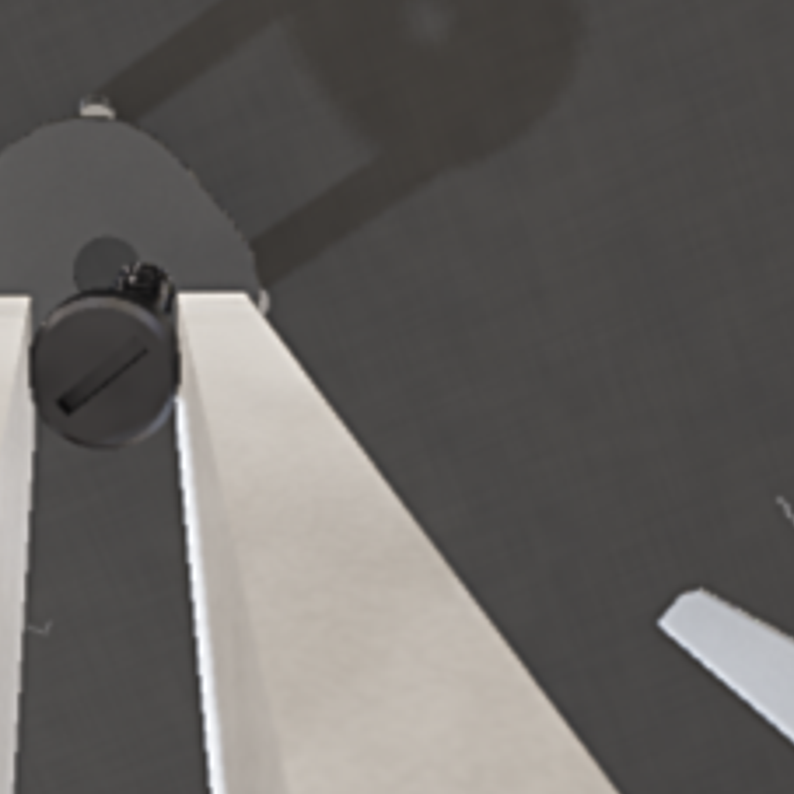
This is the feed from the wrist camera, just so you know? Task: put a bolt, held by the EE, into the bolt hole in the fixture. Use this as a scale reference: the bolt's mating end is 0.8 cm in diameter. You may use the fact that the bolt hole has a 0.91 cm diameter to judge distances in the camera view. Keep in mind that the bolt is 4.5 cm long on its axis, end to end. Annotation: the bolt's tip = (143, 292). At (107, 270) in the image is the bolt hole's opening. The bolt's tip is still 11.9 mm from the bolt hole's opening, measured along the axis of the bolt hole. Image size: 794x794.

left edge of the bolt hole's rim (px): (73, 270)
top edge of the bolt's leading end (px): (144, 261)
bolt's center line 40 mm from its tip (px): (107, 364)
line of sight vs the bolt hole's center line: 10 degrees
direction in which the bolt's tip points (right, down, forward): [0.12, -0.24, 0.96]
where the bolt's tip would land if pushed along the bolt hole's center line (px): (141, 276)
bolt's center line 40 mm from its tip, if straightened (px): (155, 365)

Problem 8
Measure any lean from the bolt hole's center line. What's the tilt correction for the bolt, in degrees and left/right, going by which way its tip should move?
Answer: 7° left

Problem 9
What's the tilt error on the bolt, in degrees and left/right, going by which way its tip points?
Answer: 7° right

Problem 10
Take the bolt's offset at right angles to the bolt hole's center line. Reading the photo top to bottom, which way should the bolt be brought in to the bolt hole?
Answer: Toward the top

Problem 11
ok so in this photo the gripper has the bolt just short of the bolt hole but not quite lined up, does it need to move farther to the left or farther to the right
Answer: farther to the left

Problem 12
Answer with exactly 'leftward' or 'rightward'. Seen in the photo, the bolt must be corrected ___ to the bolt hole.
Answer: leftward

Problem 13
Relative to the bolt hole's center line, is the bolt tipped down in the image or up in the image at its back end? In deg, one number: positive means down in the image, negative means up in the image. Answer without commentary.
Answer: 0
